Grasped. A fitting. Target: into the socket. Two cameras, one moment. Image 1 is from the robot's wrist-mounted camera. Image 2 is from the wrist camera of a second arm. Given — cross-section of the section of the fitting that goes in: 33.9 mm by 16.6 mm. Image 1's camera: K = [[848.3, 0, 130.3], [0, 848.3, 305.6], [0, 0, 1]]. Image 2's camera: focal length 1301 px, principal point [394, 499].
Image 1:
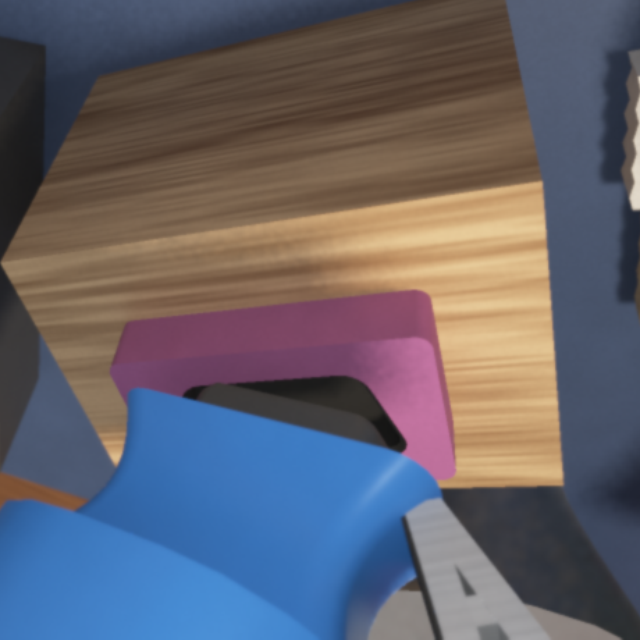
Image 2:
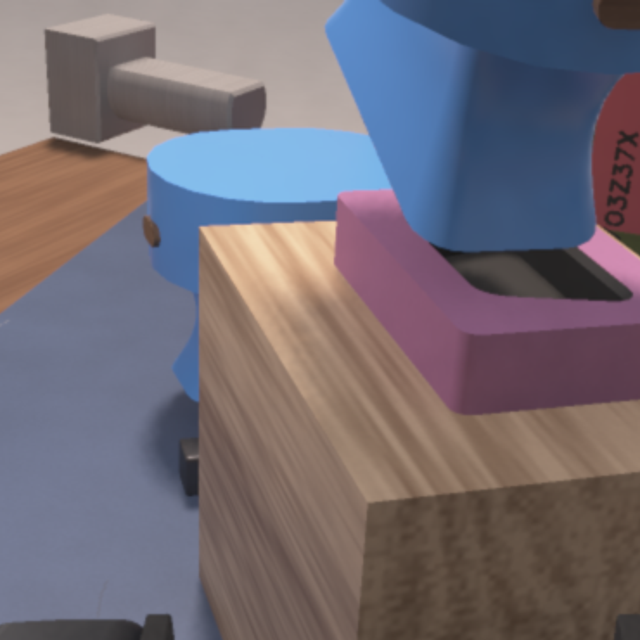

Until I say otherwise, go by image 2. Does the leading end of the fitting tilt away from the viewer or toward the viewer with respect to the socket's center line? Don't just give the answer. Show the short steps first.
If it were straight, the fitting would be seen about 74° from end-on
It's seen about 55° from end-on
Its rear end leans 74 - 55 = 19° toward the viewer, so its leading end points away from the viewer
Answer: away
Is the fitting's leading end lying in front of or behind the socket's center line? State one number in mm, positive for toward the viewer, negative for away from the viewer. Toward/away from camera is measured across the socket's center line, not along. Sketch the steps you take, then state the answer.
Image 2: leading end at [441, 165], socket at [508, 249]
Image 1: leading end at [297, 433], socket at [281, 422]
Let g be the gap along the axis, d the offset away from image 2's camera, and s the offset to the right in image 2
s ≈ -9.7 mm
In image 2 it looks 9.3 mm out along the axis: 0.94 g + 0.34 d + 0.01 s = 9.3
In image 1 it looks 2.5 mm across the axis (right is positive): 0.99 d - 0.1 s = 2.5
Solving: g = 9.4 mm, d = 1.5 mm
Answer: -1.5
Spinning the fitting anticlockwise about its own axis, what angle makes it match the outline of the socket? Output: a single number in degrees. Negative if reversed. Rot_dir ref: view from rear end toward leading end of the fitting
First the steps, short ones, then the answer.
Across its leading end, its midline runs from [382, 166] to [498, 165]
Matched to the socket, that would run from [382, 166] to [498, 165]
So it's rolled about 0°
Answer: 0
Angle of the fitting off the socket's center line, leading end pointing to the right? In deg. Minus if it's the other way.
-9
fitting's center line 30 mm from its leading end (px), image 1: [195, 614]
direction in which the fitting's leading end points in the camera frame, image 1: [0.53, -0.68, 0.51]
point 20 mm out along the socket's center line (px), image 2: [528, 91]
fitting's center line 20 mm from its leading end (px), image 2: [481, 23]
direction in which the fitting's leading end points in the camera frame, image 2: [-0.20, 0.62, 0.76]
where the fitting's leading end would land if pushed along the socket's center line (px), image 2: [434, 237]
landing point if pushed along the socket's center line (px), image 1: [302, 384]
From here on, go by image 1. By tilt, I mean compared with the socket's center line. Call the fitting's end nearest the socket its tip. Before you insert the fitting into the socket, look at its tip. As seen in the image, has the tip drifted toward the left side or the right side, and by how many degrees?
The right side, 19 degrees
